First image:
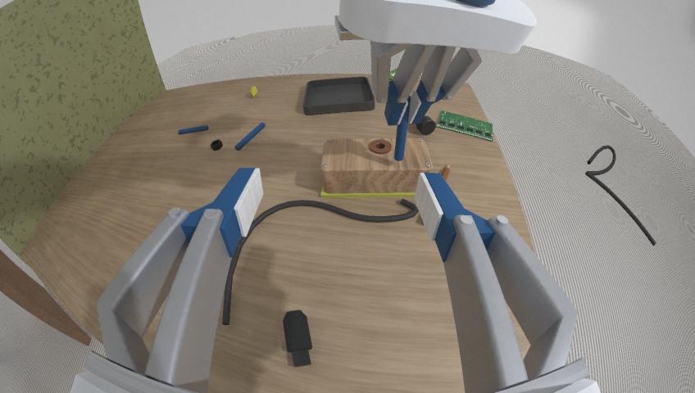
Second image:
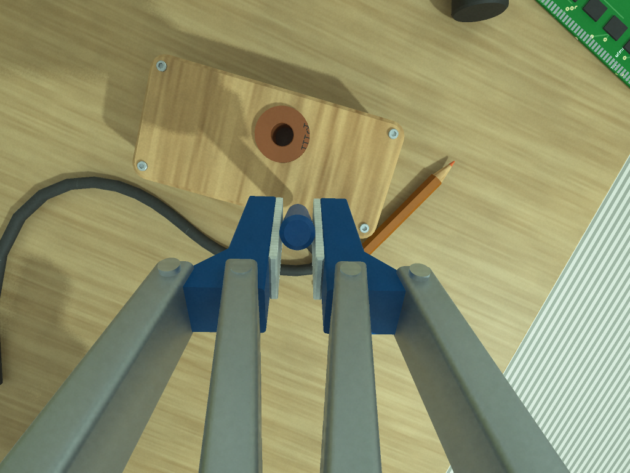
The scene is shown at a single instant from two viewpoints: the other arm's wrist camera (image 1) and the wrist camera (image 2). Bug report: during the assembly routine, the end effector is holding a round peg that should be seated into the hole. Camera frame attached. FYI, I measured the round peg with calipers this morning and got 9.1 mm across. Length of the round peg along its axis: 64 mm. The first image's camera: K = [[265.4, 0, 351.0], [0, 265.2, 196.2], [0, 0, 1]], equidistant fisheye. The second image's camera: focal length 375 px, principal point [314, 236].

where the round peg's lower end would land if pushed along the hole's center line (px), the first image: [398, 164]
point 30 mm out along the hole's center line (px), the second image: [274, 127]
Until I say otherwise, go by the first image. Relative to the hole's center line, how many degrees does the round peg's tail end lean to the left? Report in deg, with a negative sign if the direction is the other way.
-1
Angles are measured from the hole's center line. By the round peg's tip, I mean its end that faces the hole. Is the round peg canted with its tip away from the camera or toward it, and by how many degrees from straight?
Tip toward the camera, 4°
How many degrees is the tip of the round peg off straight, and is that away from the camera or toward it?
4°, toward the camera
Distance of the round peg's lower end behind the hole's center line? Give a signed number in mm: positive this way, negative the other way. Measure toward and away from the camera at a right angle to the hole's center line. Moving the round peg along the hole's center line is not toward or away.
-28.0
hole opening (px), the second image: [282, 134]
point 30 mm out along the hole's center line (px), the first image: [381, 120]
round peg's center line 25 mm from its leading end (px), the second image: [297, 219]
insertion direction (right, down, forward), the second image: [0.00, -0.18, 0.98]
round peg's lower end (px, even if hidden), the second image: [297, 214]
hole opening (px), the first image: [380, 145]
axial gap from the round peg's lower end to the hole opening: 6.1 mm
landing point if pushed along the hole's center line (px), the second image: [298, 212]
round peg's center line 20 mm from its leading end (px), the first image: [400, 140]
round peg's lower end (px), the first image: [398, 159]
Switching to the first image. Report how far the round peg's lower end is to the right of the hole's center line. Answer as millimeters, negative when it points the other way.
18.7
